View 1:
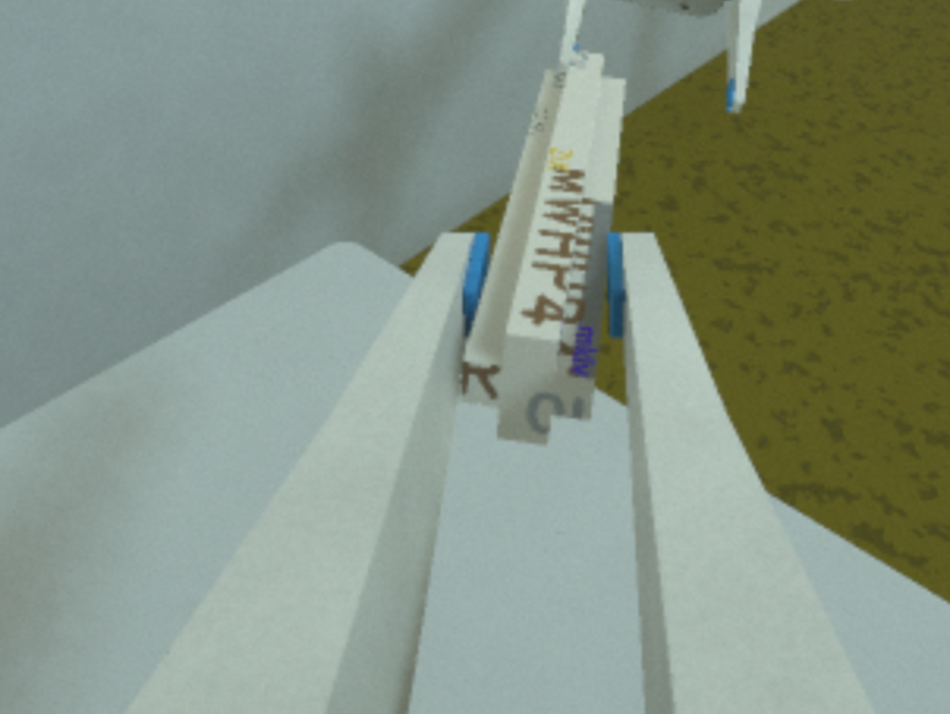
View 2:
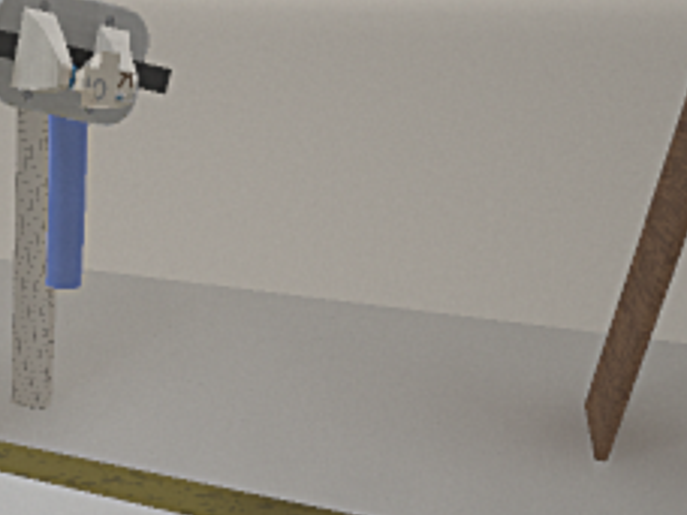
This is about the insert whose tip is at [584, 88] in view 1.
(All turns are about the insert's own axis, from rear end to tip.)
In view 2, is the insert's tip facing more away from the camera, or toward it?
Toward
